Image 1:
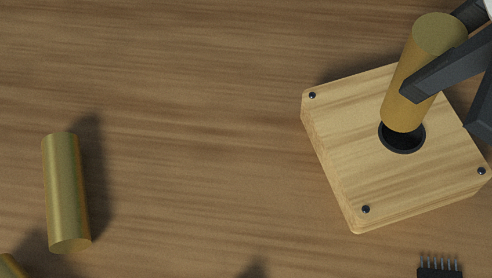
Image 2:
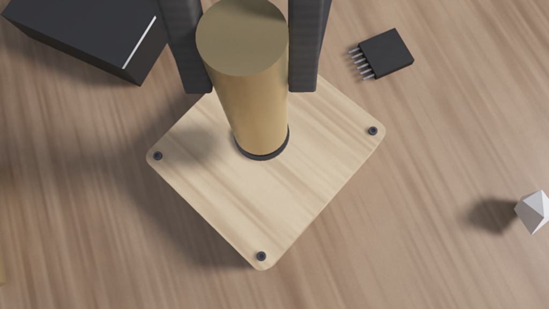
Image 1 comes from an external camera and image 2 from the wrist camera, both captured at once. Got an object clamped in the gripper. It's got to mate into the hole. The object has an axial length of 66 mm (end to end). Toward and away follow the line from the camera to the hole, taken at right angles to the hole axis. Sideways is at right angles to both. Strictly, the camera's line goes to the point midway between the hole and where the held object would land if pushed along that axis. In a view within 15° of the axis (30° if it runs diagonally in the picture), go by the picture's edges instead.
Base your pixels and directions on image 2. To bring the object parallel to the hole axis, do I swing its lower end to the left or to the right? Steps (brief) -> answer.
Lower end at [260, 129]
50 mm back along its center line: [248, 68]
If it were straight, that would be at [240, 70]
The difference has a component of 8.0 px to the right
At about 3.62 px/mm, that's 8.0 / 3.62 = 2.2 mm
Its top leans asin(2.2 / 50) = 3° that way, so its lower end points to the left
So: right

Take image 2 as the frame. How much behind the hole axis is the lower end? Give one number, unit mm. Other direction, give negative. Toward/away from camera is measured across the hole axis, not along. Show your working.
Image 2: lower end at [260, 129], hole at [261, 132]
Image 1: lower end at [401, 113], hole at [402, 132]
Let g be the gap along the axis, d the offset away from image 2's camera, and s the offset to the right in image 2
s ≈ 0.2 mm
In image 2 it looks 1.6 mm out along the axis: 0.33 g + 0.94 d = 1.6
In image 1 it looks 8.4 mm out along the axis: 0.54 g + 0.28 d - 0.8 s = 8.4
Solving: g = 18.3 mm, d = -4.7 mm
So: -4.7
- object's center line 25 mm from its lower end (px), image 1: [413, 88]
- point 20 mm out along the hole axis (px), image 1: [411, 113]
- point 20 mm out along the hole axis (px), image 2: [256, 117]
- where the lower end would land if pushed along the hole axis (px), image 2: [265, 142]
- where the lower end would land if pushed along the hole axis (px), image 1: [393, 131]
